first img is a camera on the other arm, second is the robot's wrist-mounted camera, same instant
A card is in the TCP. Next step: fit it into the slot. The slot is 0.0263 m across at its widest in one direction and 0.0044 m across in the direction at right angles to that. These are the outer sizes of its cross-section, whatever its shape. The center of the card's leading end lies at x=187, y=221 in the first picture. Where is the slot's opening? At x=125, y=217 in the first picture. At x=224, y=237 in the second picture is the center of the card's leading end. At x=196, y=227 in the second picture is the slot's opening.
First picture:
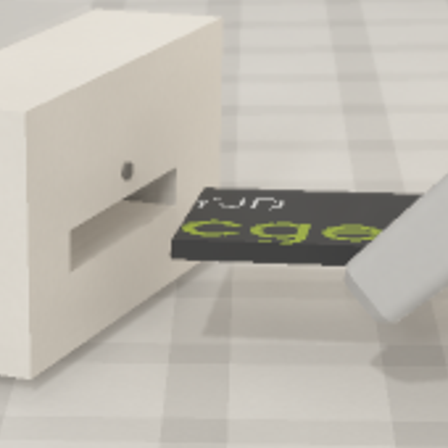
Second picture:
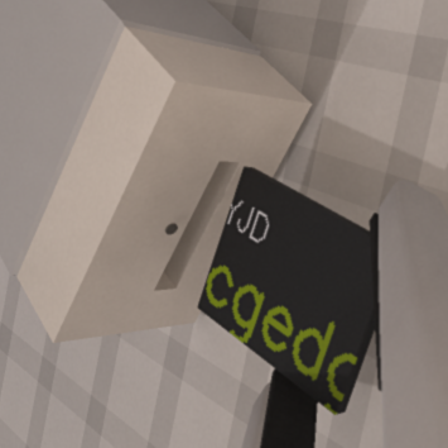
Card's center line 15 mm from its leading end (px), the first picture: x=333, y=226
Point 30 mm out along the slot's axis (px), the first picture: x=404, y=248
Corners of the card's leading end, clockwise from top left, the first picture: x=203, y=187, x=202, y=206, x=170, y=259, x=170, y=239
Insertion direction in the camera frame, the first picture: [-0.85, -0.17, 0.49]
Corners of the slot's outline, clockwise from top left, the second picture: x=219, y=161, x=241, y=162, x=176, y=288, x=153, y=290
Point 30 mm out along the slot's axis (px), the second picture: x=300, y=359
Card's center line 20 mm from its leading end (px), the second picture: x=309, y=293
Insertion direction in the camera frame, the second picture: [-0.63, -0.56, 0.54]
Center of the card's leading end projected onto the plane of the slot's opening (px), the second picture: x=206, y=214
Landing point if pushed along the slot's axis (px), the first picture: x=136, y=216
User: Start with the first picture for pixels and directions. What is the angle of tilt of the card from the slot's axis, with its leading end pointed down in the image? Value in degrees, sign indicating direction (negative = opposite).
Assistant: 4
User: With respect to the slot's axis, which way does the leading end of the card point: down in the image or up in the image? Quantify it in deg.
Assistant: 4° down
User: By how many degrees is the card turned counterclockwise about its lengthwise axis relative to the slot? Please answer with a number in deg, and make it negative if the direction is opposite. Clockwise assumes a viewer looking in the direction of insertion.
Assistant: -3
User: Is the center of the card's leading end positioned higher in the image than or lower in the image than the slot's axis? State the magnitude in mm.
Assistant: 0.3 mm higher
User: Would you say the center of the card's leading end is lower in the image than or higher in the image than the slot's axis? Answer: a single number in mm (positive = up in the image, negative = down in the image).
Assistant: 0.3
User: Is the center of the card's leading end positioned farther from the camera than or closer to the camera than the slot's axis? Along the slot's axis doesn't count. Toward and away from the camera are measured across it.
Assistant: Farther
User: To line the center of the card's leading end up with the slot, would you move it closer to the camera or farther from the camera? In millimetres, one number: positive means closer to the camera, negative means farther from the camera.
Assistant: 2.7
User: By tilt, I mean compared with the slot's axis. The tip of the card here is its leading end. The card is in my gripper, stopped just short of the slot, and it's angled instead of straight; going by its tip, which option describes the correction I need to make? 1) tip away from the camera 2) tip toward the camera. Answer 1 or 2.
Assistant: 1
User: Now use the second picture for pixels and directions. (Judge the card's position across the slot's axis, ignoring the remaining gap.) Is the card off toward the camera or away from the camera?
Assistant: toward the camera
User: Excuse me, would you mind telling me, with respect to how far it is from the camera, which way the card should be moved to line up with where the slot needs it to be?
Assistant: Farther from the camera
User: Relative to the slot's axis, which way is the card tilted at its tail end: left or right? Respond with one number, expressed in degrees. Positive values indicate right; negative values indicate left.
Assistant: 12
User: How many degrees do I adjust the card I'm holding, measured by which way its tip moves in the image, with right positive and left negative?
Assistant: 12°
